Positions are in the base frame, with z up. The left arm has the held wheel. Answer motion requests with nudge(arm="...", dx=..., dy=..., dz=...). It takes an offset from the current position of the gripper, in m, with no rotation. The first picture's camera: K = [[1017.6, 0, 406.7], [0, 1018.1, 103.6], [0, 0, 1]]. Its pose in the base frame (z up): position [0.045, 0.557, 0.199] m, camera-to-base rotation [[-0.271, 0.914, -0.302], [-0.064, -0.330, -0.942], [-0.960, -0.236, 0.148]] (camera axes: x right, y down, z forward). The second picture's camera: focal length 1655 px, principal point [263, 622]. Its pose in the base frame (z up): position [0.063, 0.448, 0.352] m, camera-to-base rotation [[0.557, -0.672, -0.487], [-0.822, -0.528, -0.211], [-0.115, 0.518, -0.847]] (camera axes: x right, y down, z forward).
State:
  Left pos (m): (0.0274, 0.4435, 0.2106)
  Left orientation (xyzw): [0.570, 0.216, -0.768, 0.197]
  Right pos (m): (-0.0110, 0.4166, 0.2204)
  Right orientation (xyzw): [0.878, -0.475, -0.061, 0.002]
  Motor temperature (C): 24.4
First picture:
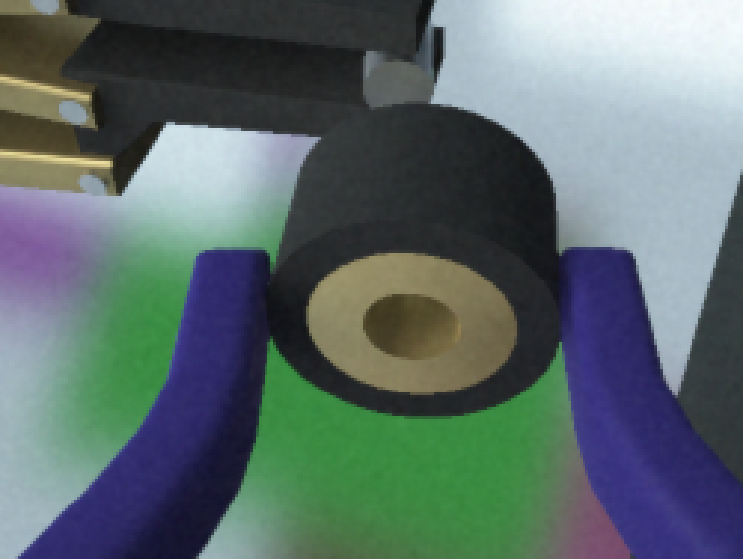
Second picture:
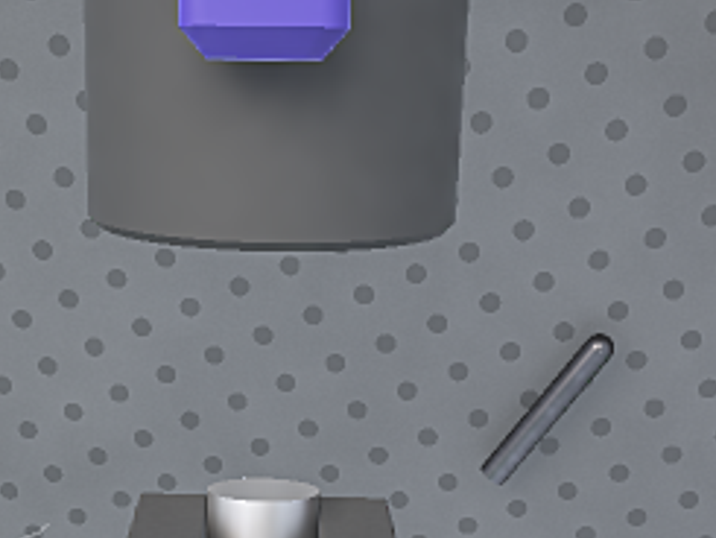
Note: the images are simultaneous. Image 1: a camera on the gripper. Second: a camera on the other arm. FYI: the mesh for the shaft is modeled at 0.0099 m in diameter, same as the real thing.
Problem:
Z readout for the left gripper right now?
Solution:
0.2106
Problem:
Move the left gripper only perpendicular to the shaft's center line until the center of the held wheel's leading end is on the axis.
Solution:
nudge(arm="left", dx=0.0009, dy=0.0004, dz=0.0034)
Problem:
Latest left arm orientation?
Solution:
[0.570, 0.216, -0.768, 0.197]
